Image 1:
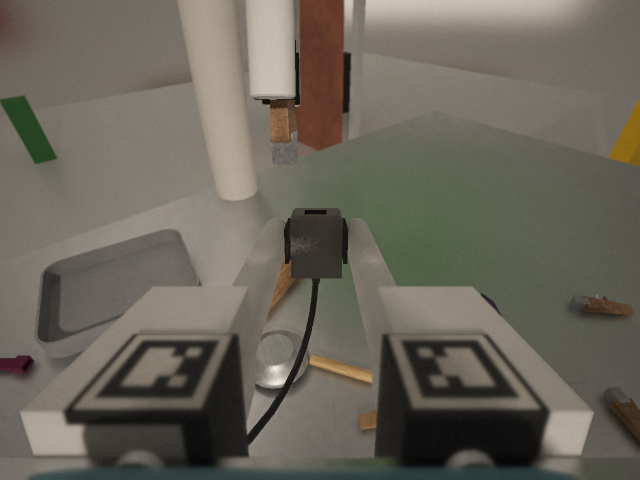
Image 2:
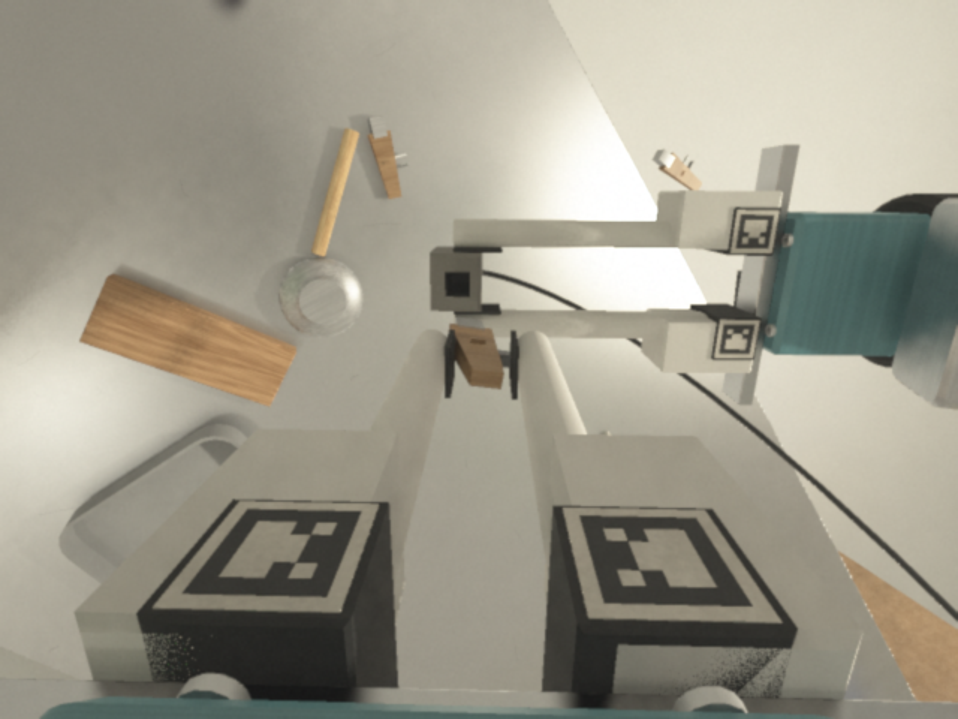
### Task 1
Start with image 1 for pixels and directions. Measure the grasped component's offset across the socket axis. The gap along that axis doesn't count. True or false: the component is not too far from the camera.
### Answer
True
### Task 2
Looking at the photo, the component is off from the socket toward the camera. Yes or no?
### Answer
Yes
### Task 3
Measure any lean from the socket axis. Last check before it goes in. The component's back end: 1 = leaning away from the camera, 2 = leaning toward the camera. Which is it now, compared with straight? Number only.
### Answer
2
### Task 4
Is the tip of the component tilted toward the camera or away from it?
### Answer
away
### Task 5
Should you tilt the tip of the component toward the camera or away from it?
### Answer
toward
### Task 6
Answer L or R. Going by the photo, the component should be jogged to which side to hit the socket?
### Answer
R
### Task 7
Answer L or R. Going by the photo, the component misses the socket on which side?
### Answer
L
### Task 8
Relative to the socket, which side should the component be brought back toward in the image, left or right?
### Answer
Right
